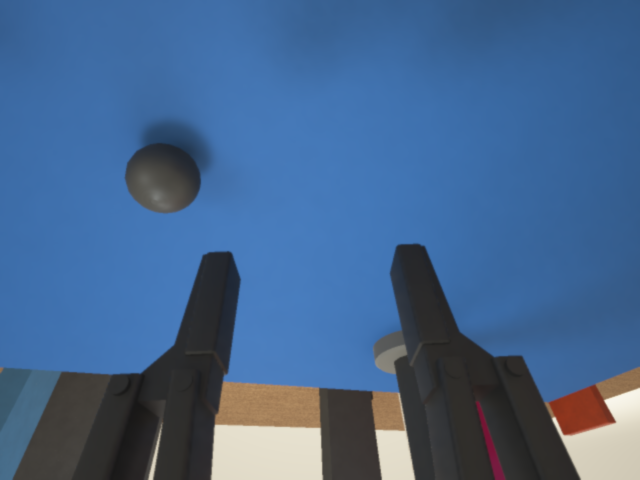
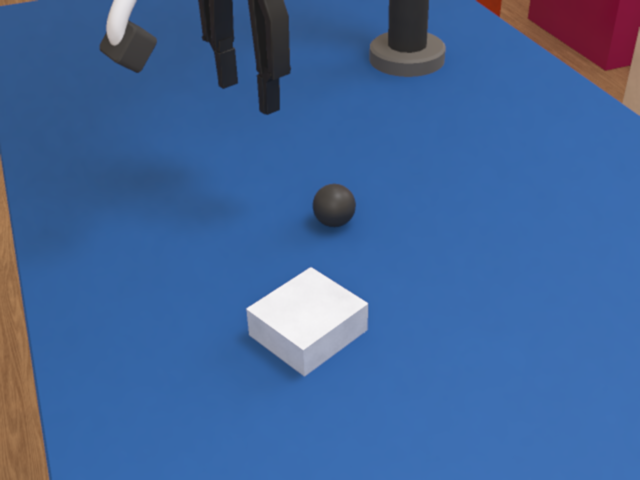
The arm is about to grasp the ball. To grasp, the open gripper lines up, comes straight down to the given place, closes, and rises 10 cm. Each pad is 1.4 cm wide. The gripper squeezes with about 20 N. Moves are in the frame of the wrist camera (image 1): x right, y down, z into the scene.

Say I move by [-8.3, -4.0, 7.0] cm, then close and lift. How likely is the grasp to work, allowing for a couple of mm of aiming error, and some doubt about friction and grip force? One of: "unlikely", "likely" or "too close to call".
likely

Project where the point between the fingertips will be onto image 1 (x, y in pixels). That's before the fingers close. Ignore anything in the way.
[164, 180]

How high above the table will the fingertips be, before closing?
2.3 cm

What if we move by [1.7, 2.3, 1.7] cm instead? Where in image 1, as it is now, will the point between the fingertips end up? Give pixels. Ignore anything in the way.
[360, 319]

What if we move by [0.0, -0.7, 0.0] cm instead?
[315, 242]

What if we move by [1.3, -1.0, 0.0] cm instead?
[352, 233]

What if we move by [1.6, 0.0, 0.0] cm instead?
[361, 263]

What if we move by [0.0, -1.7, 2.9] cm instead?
[315, 217]

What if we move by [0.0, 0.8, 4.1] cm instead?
[316, 274]

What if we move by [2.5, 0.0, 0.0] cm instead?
[389, 262]

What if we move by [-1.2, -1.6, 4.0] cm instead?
[290, 221]
